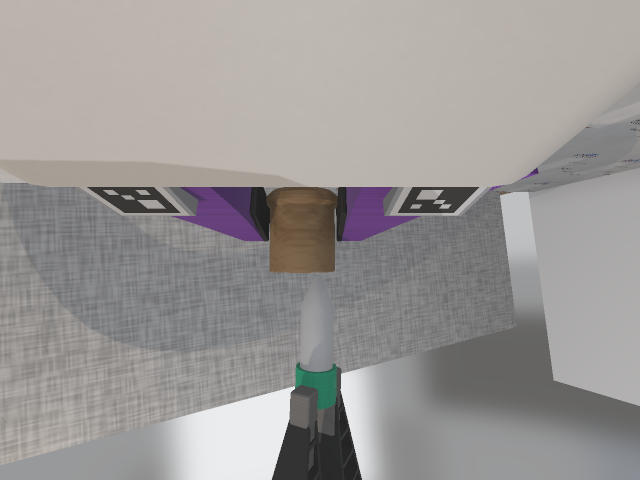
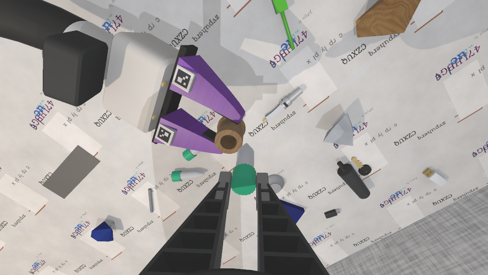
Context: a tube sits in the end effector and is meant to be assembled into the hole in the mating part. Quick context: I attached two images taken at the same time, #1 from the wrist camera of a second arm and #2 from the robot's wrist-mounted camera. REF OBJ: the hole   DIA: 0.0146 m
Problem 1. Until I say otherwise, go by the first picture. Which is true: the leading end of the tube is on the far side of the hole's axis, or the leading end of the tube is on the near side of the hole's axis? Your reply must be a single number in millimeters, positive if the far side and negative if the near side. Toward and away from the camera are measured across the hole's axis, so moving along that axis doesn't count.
14

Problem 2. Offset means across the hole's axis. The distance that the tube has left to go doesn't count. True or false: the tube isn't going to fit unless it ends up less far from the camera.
True
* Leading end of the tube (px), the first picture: (318, 275)
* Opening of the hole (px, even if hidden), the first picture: (302, 271)
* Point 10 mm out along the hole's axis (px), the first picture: (302, 298)
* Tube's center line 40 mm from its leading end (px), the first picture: (316, 372)
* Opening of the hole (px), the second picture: (228, 142)
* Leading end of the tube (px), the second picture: (246, 144)
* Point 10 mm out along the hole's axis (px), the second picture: (227, 148)
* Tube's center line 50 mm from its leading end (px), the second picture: (243, 185)
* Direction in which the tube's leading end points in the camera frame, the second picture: [0.04, -0.52, 0.85]
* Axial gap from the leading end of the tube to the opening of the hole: 2 mm
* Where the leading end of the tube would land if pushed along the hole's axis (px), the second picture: (246, 143)
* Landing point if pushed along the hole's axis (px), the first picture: (318, 270)
